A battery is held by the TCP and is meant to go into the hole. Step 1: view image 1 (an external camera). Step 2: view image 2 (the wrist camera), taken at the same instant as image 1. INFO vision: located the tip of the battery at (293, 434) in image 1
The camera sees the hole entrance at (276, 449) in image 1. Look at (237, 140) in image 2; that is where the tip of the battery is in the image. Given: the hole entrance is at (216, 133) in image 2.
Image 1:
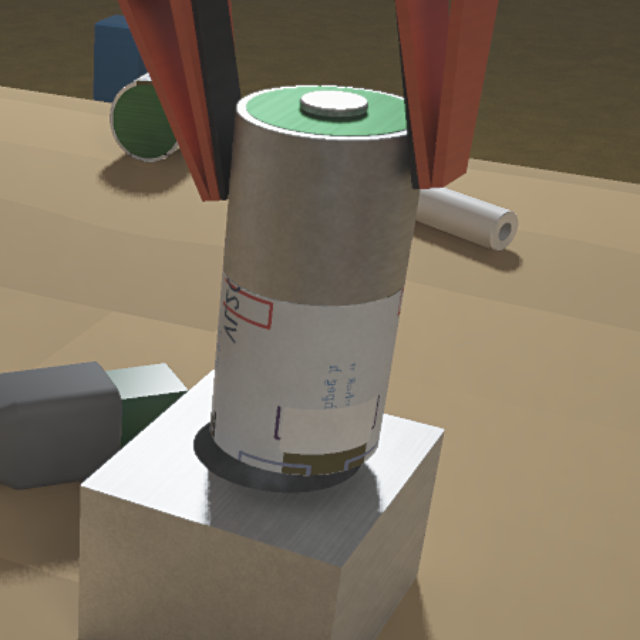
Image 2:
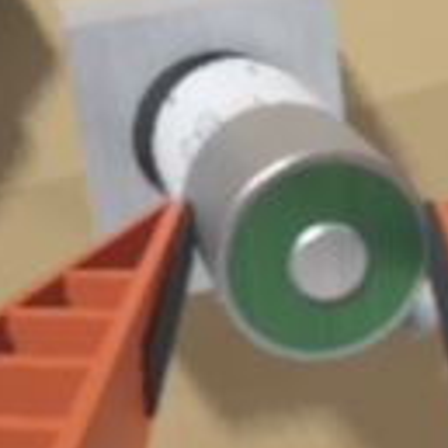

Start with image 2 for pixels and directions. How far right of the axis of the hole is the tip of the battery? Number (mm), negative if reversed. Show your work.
Leading end at (237, 140), hole at (216, 133)
Gap along the axis ≈ 3.7 mm
Pushed straight in, it lands at (233, 134)
Its miss has a component of 16.8 px right
Scale that way ≈ 6.3 px/mm
Offset = 16.8 / 6.3 = 2.7 mm
Answer: +2.7
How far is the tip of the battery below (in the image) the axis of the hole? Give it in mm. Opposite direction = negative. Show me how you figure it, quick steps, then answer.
Leading end at (237, 140), hole at (216, 133)
Gap along the axis ≈ 3.7 mm
Pushed straight in, it lands at (233, 134)
Its miss has a component of 1.8 px down in the image
Scale that way ≈ 6.16 px/mm
Offset = 1.8 / 6.16 = 0.3 mm
Answer: +0.3
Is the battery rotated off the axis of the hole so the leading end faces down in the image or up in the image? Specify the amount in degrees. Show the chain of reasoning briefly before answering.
Leading end at (237, 140)
50 mm back along its center line: (327, 259)
If it were straight, that would be at (324, 258)
The difference has a component of 1.9 px down in the image
At about 8.14 px/mm, that's 1.9 / 8.14 = 0.2 mm
Its back end leans asin(0.2 / 50) = 0° that way
Answer: 0°
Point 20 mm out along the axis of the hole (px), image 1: (289, 332)
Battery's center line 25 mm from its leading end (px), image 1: (311, 283)
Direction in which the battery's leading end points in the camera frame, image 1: [0.00, 0.84, 0.54]
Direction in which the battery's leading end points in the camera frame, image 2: [-0.26, -0.26, 0.93]
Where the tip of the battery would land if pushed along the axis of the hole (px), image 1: (291, 454)
